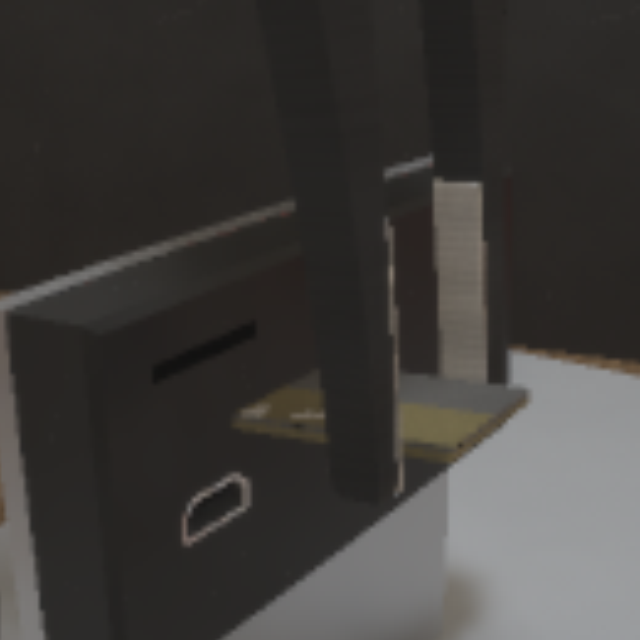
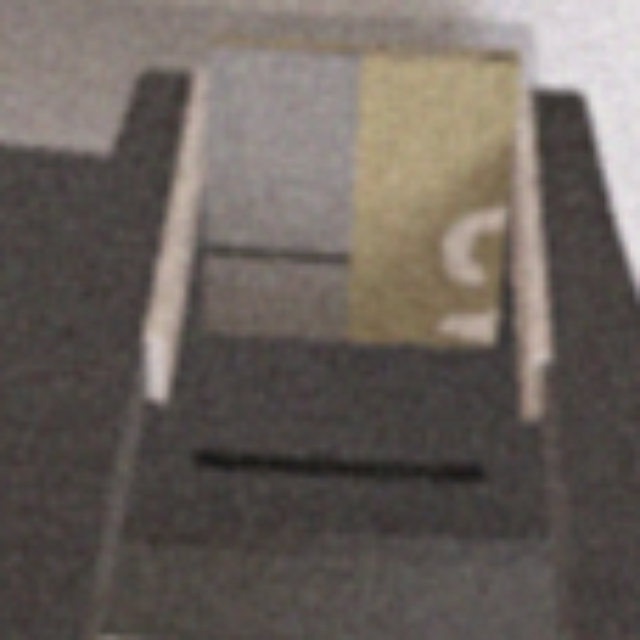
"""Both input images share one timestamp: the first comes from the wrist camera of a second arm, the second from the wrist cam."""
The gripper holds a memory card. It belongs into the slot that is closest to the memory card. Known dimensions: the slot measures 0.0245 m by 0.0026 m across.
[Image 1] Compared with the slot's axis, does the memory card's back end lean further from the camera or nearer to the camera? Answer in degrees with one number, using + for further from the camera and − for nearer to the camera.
-1
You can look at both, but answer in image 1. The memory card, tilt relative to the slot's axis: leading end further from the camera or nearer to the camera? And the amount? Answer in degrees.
further, 1°
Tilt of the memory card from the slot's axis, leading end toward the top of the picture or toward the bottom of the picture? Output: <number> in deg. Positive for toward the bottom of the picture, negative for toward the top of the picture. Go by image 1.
4
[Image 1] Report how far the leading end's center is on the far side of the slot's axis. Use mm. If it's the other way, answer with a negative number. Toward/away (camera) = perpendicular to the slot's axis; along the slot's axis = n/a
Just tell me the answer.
2
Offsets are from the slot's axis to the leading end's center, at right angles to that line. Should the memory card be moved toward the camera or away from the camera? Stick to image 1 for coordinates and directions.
toward the camera
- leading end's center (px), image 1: [283, 394]
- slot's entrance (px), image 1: [207, 350]
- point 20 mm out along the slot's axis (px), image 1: [325, 373]
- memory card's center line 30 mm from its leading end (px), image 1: [479, 421]
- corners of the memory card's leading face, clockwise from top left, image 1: [232, 413], [327, 363], [328, 377], [234, 428]
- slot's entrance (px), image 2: [339, 468]
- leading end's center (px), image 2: [348, 334]
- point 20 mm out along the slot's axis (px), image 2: [352, 305]
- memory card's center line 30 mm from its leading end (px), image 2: [363, 70]
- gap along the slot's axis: 13 mm
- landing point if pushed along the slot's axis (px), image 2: [340, 437]
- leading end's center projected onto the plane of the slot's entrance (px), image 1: [208, 378]
